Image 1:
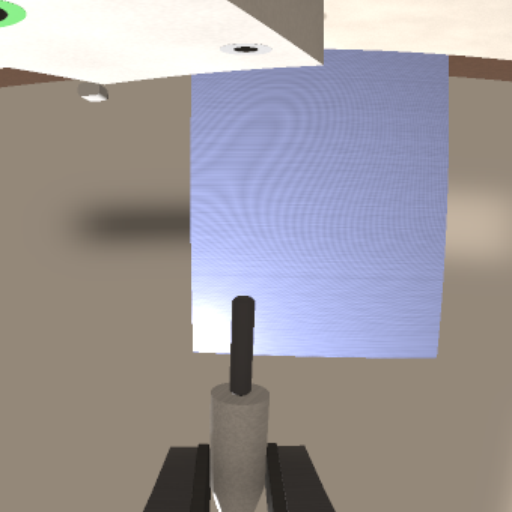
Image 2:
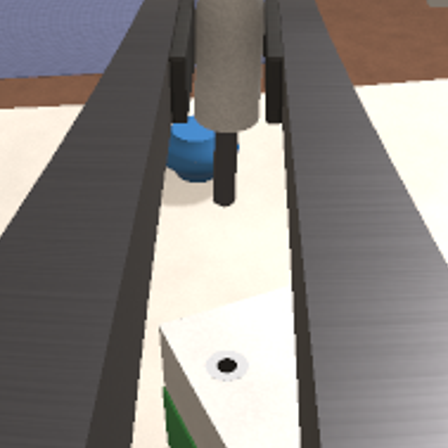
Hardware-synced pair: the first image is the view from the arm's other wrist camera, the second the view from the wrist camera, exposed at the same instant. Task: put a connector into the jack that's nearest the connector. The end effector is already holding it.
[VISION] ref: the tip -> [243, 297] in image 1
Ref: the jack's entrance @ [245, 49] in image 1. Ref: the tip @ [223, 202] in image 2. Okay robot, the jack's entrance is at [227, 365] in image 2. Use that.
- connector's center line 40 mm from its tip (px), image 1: [236, 492]
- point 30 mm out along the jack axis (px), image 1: [244, 225]
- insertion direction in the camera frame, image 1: [0.01, -0.99, -0.16]
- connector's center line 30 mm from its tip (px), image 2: [229, 51]
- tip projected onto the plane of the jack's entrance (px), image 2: [227, 364]
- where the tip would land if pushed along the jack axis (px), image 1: [245, 49]
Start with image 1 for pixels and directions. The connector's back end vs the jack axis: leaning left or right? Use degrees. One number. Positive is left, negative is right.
2
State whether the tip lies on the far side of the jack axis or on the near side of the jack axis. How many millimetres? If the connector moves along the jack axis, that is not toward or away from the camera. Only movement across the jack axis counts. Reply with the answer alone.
far side, 0.5 mm
